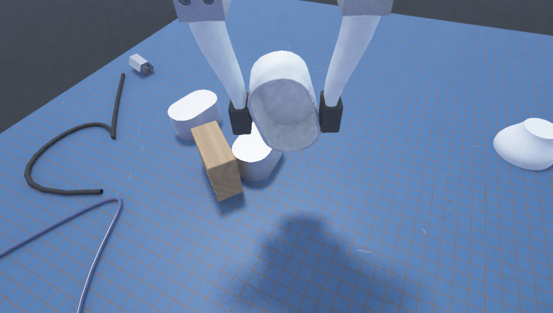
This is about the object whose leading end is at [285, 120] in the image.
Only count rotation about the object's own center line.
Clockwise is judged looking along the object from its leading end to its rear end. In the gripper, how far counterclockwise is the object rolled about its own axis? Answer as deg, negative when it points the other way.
16

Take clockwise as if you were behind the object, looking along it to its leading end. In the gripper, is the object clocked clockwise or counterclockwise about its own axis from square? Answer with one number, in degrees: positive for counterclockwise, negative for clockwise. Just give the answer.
-16
